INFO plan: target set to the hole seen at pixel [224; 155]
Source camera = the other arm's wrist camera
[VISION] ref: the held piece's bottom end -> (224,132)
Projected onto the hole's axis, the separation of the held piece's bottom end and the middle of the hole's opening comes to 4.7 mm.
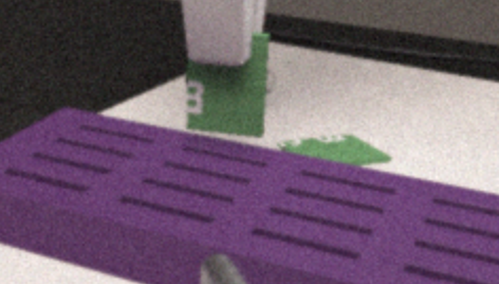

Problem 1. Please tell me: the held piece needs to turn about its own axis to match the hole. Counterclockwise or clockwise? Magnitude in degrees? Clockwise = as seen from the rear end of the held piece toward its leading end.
5° clockwise
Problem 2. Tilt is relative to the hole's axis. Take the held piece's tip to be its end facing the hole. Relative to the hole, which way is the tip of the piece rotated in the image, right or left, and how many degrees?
Right, 3 degrees
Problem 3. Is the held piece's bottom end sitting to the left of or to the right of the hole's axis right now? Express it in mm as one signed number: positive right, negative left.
-1
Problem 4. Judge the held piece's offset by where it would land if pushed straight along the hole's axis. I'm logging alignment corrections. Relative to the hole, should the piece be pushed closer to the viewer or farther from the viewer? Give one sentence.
It should be pushed closer to the viewer.
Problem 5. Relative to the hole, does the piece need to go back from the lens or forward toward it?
Forward toward the lens, 8 mm.
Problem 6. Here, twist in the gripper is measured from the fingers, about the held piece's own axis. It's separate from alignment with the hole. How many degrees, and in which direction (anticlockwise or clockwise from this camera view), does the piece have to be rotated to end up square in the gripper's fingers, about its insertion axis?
5°, clockwise
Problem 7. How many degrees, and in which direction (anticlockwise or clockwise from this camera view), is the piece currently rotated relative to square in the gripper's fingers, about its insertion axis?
5°, anticlockwise
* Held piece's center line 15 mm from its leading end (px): (226,86)
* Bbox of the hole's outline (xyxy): [181, 145, 268, 166]
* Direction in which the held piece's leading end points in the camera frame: [0.02, 0.94, 0.33]
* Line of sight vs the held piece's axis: 71°
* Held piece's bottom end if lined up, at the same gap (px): (225,141)
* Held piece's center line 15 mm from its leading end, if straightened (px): (228,86)
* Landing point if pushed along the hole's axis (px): (223,146)
